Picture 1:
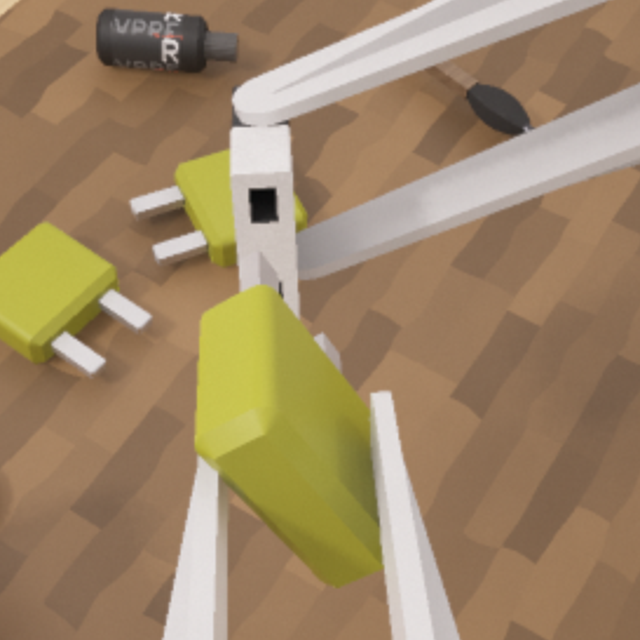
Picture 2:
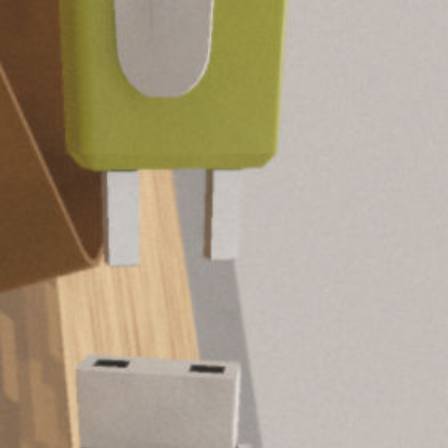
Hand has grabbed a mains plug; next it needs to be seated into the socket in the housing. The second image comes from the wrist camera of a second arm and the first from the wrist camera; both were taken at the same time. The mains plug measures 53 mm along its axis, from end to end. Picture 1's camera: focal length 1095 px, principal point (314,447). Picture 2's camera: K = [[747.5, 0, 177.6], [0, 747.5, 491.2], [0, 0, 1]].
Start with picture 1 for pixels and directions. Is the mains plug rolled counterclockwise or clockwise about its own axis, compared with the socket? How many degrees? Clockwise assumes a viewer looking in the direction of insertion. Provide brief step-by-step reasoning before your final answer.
Across its leading end, its midline runs from (282,312) to (301,302)
Matched to the socket, that would run from (281,308) to (302,306)
So it's rolled about 30° counterclockwise
Answer: 30 degrees counterclockwise

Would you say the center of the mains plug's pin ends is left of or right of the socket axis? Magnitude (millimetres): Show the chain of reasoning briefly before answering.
Leading end at (291,307), socket at (266,253)
Gap along the axis ≈ 23.9 mm
Pushed straight in, it lands at (288,237)
Its miss has a component of 21.9 px right
Scale that way ≈ 4.91 px/mm
Offset = 21.9 / 4.91 = 4.5 mm
Answer: 4.5 mm right

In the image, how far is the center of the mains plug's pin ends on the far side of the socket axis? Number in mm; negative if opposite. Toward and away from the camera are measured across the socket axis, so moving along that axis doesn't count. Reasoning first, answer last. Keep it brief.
Picture 1: leading end at (291,307), socket at (266,253)
Picture 2: leading end at (172,262), socket at (159,366)
Let g be the gap along the axis, d the offset away from picture 1's camera, and s the offset to the right in picture 1
s ≈ 4.5 mm
In picture 1 it looks 10.0 mm out along the axis: 0.55 g + 0.84 d - 0.01 s = 10.0
In picture 2 it looks 21.2 mm out along the axis: 0.95 g + 0.05 d - 0.3 s = 21.2
Solving: g = 23.9 mm, d = -3.7 mm
Answer: -3.7

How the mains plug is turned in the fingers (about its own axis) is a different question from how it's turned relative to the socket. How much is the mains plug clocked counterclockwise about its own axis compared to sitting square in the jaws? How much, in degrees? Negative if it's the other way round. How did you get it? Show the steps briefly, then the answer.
Across its leading end, its midline runs from (282,312) to (301,302)
Square in the fingers, that would run from (281,308) to (302,306)
So it's rolled about 30° counterclockwise
Answer: 30
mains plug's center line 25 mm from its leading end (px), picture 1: (296,394)
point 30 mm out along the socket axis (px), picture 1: (269,343)
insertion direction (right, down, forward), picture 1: [-0.05, -0.68, 0.73]
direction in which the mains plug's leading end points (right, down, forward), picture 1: [-0.05, -0.68, 0.73]
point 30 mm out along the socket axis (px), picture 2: (159,227)
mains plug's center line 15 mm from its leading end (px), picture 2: (173,184)
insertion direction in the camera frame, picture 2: [-0.02, 0.89, 0.46]
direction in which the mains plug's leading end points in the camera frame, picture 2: [-0.02, 0.89, 0.46]
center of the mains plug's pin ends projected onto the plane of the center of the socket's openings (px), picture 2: (171,373)

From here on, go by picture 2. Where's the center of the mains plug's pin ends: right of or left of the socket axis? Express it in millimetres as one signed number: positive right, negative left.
2.7
